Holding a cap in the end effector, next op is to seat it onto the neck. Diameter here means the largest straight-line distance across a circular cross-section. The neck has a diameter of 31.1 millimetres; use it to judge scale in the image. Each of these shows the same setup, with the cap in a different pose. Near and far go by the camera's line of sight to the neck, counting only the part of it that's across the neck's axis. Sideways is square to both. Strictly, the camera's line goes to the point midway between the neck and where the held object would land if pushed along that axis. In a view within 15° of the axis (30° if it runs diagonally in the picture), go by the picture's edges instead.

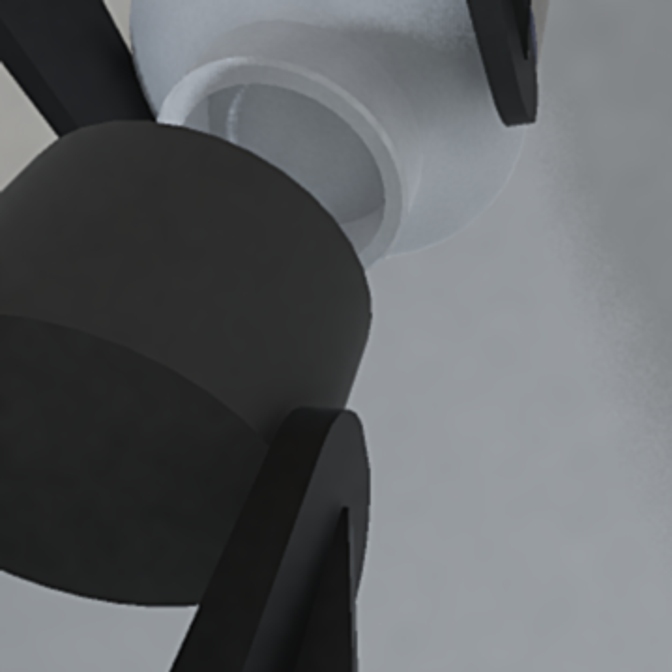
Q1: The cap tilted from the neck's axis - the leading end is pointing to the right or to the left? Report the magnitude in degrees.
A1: 0°
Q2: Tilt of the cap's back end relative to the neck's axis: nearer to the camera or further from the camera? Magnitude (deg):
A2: 0°

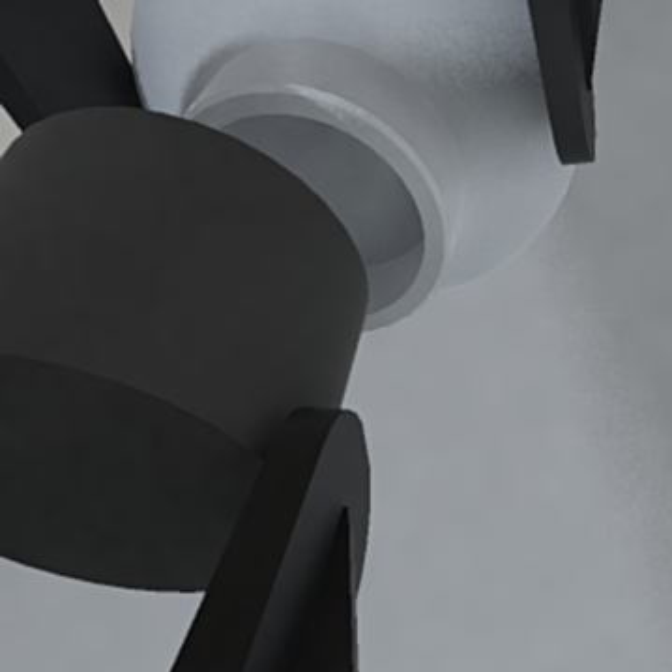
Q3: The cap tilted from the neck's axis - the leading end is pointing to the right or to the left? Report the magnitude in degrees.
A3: left, 4°
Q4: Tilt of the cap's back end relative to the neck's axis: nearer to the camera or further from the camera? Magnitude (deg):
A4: further, 7°

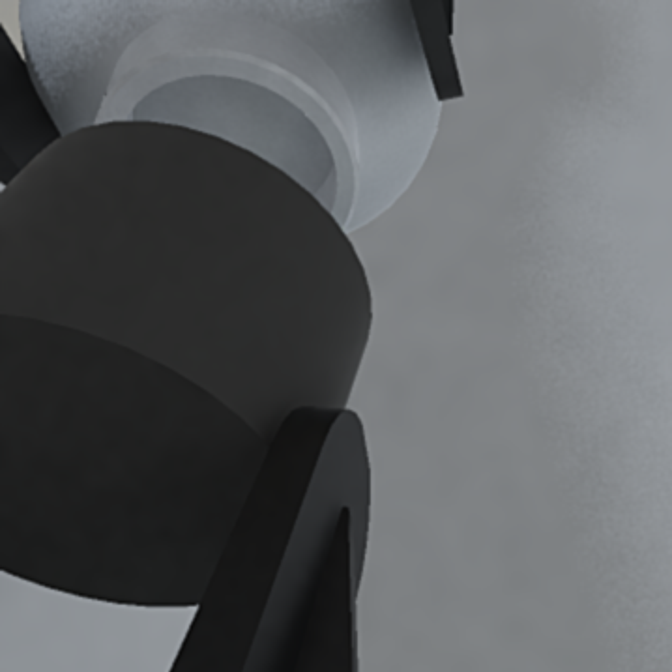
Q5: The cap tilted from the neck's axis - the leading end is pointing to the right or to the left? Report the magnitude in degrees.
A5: right, 13°

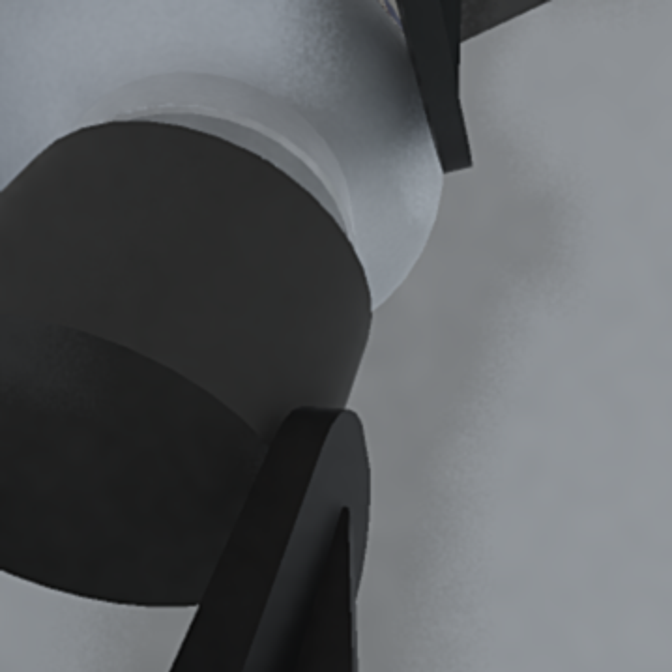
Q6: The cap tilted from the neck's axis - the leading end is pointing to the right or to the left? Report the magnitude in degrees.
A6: right, 12°
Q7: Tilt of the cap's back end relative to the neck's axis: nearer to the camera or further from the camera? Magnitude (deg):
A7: further, 14°

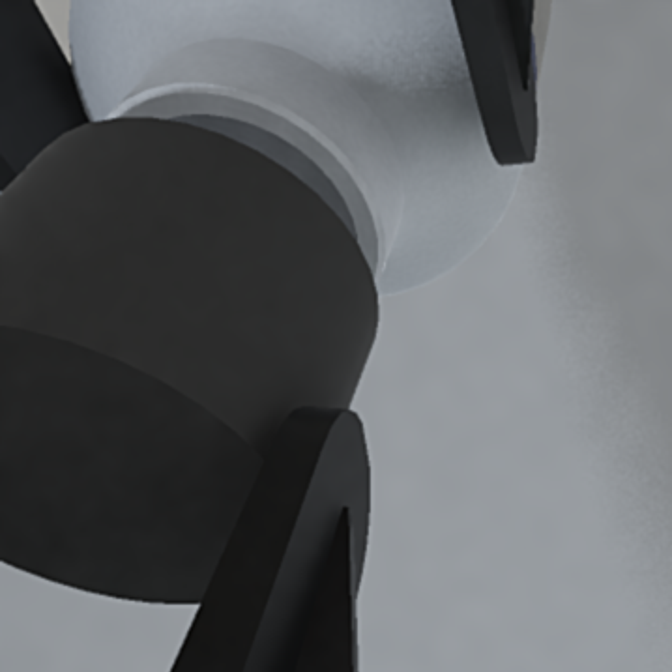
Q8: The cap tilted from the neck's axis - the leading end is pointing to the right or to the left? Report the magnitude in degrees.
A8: right, 1°
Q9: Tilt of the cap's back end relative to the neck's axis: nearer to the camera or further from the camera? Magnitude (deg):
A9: further, 3°

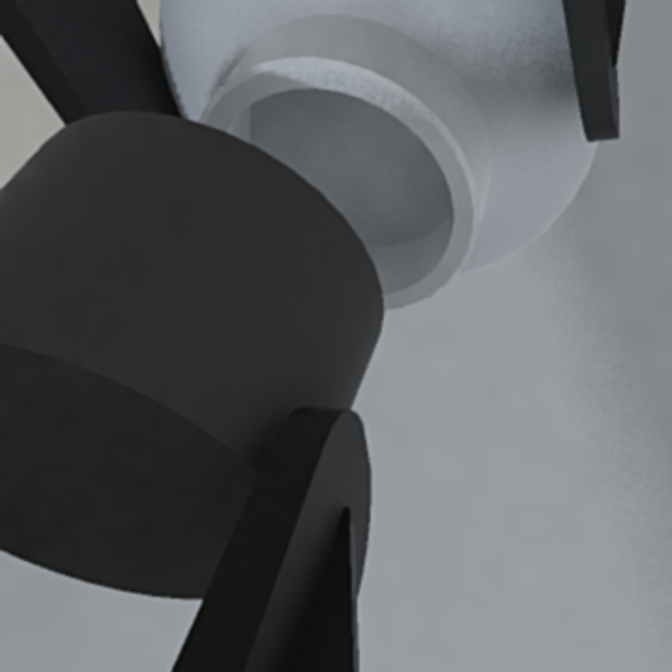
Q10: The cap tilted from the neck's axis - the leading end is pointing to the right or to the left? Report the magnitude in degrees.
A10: right, 1°
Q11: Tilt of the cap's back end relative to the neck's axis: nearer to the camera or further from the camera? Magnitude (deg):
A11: further, 7°
